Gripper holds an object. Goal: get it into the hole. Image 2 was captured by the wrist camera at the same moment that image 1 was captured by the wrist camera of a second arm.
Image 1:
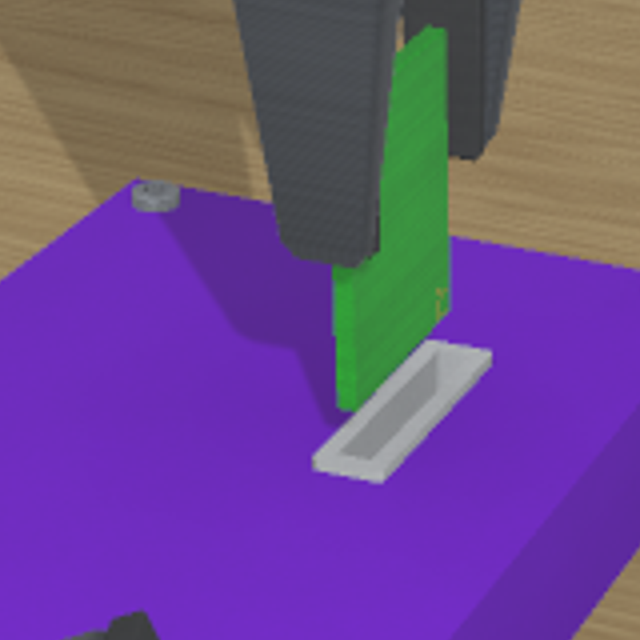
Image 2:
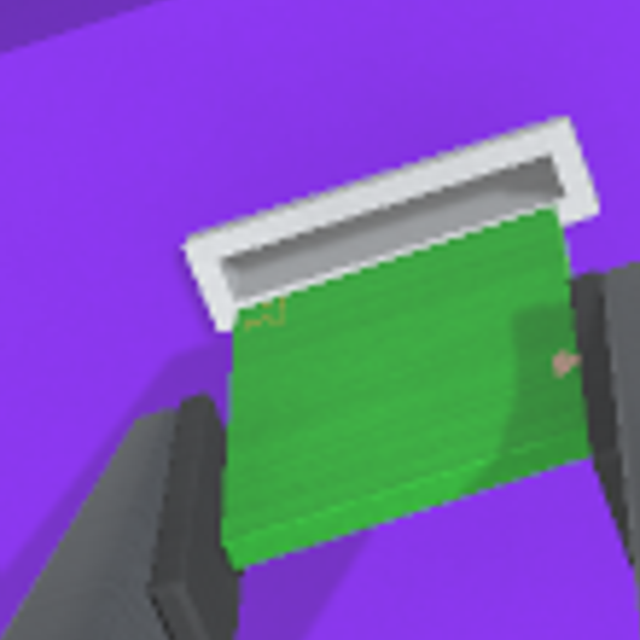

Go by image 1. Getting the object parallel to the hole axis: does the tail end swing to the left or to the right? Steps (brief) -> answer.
Leading end at (395, 359)
20 mm back along its center line: (390, 180)
If it were straight, that would be at (396, 179)
The difference has a component of 5.3 px to the left
At about 10.08 px/mm, that's 5.3 / 10.08 = 0.5 mm
Its tail end leans asin(0.5 / 20) = 1° that way, so its leading end points to the right
=> right
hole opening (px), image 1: (405, 403)
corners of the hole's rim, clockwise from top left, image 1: (437, 349), (469, 356), (371, 460), (337, 453)
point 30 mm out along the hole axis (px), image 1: (407, 133)
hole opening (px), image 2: (390, 228)
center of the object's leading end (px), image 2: (398, 269)
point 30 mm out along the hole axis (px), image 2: (388, 427)
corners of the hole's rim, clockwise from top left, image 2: (217, 259), (550, 153), (566, 197), (234, 302)
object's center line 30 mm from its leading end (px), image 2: (412, 482)
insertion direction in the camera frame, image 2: [0.00, -0.41, 0.91]
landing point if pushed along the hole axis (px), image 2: (398, 240)
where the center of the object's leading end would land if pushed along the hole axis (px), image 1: (395, 402)
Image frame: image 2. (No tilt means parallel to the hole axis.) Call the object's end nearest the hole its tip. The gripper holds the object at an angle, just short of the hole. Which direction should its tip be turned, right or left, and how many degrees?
Right, 2 degrees
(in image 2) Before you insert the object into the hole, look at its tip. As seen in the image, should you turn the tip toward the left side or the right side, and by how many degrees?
The right side, 2 degrees
